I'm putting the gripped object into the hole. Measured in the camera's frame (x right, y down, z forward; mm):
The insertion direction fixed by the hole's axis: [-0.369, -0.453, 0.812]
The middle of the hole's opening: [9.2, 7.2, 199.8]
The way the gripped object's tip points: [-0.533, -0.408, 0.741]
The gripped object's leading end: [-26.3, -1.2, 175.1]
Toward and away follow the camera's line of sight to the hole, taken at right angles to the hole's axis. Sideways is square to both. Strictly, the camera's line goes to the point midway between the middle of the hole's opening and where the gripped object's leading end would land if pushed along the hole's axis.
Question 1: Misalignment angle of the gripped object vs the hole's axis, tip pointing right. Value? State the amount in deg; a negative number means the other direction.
-9.4

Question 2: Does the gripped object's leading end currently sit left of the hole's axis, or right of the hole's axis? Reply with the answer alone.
Left

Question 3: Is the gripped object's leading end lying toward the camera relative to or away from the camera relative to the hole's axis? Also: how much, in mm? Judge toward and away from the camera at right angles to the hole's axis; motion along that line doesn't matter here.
Toward, 36.1 mm
